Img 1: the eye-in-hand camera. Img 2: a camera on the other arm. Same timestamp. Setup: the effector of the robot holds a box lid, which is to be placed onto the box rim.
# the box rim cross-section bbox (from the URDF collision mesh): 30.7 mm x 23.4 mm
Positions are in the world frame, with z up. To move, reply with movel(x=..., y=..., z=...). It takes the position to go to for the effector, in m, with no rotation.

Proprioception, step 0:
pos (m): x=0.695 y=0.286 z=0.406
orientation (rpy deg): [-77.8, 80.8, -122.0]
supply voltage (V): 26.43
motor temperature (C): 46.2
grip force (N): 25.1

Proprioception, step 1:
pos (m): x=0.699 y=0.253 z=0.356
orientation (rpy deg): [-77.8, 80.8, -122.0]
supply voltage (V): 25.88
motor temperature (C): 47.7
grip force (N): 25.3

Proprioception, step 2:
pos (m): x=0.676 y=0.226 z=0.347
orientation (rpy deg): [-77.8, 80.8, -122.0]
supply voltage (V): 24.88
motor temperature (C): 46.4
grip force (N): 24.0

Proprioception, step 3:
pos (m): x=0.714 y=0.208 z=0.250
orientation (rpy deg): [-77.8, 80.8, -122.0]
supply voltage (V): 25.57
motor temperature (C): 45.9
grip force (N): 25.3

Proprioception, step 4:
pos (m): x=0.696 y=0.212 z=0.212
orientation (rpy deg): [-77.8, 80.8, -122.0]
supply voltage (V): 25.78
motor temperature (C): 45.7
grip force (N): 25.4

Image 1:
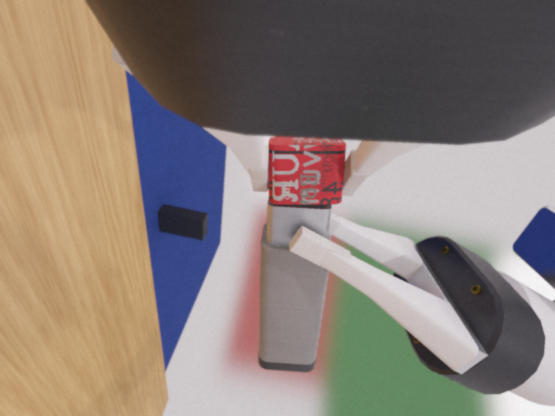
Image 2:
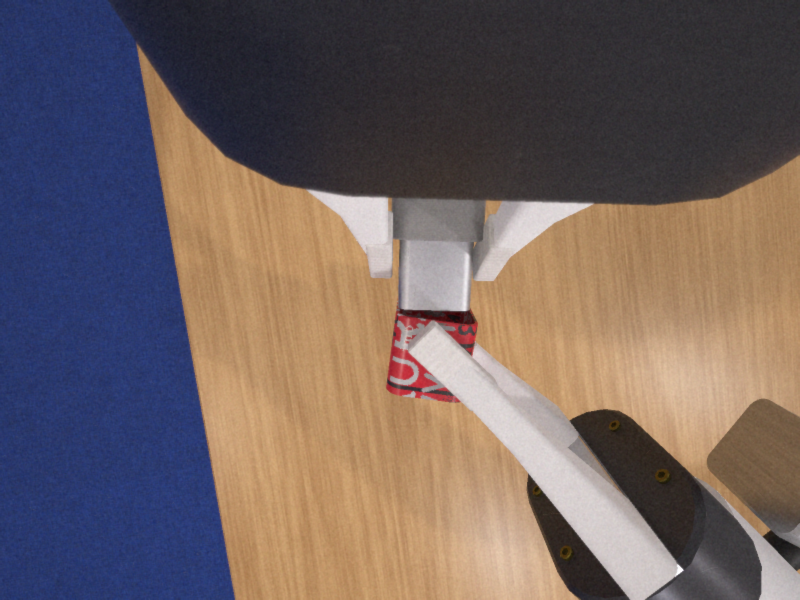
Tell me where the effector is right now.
x=0.696 y=0.212 z=0.212
